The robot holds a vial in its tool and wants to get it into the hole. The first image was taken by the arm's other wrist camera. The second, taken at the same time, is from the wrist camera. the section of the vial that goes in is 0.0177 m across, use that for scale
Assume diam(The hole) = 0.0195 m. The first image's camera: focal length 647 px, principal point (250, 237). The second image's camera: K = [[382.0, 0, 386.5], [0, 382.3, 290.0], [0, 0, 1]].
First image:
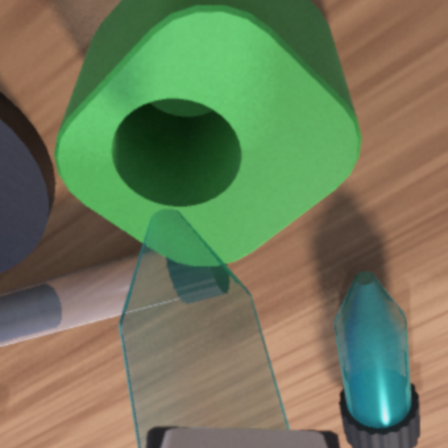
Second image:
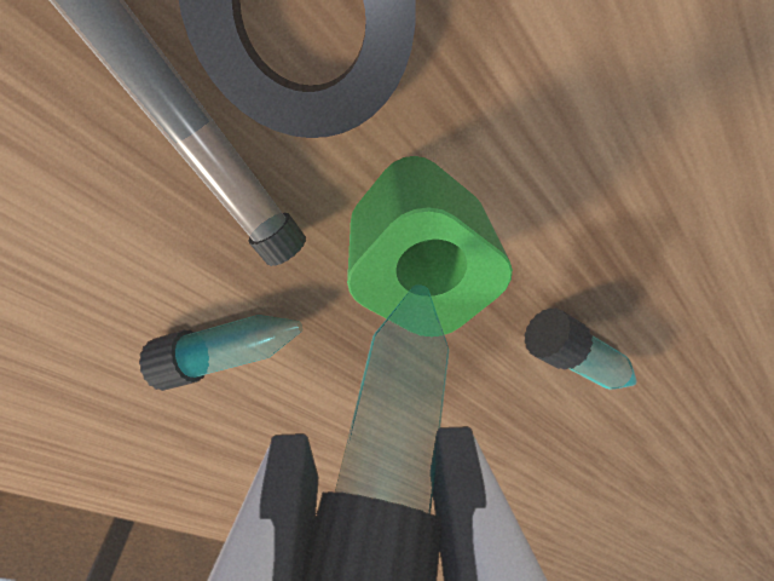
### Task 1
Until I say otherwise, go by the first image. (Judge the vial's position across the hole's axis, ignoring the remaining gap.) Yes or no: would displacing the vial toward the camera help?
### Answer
Yes

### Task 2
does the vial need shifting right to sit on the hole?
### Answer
yes

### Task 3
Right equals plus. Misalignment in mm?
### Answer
-1 mm

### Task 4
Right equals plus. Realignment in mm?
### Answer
1 mm

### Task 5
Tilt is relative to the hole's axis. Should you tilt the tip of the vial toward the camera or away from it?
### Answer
away

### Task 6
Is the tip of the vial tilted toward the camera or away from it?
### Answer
toward

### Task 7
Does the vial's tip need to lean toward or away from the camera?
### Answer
It needs to lean away from the camera.

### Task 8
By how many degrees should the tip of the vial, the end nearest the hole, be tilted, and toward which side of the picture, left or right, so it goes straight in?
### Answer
15° to the right

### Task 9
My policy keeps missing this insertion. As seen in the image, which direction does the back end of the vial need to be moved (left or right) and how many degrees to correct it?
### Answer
Left, 15 degrees
